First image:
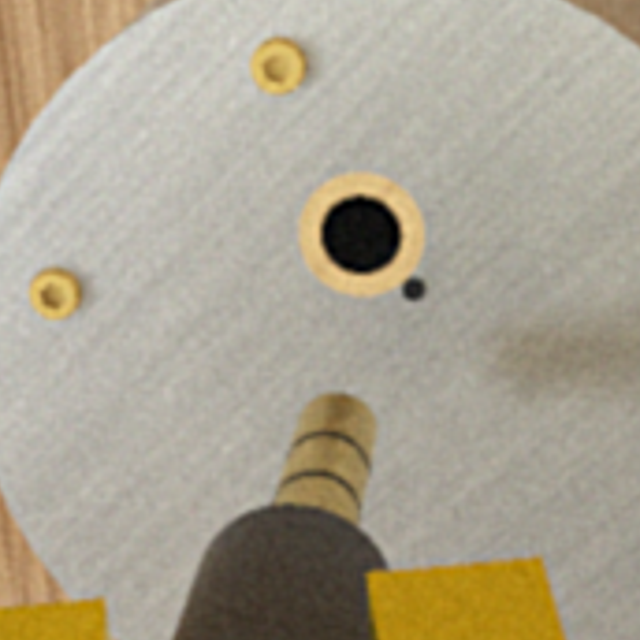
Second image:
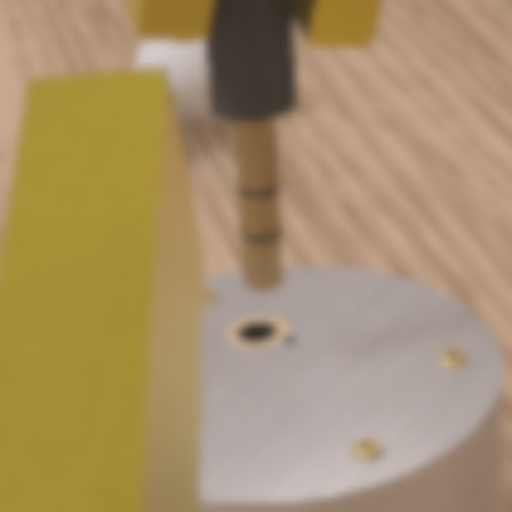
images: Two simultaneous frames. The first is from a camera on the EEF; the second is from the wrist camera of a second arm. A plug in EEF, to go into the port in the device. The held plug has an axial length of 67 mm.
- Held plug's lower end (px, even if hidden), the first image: (338, 426)
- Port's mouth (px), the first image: (361, 235)
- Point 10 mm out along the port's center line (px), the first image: (346, 273)
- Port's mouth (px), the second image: (257, 332)
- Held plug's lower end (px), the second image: (264, 286)
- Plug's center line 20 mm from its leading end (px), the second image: (257, 167)
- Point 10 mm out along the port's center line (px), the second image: (252, 278)
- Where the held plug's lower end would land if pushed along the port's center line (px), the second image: (272, 365)
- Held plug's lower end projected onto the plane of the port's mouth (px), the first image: (360, 361)

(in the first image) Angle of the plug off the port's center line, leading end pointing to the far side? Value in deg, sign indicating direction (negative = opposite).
1

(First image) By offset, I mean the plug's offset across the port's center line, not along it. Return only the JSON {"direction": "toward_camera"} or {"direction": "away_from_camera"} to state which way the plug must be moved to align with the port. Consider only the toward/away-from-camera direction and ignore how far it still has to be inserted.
{"direction": "toward_camera"}

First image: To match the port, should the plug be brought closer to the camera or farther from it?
Closer

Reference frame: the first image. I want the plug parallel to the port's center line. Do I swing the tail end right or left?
Left

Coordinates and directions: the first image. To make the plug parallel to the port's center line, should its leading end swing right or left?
Right
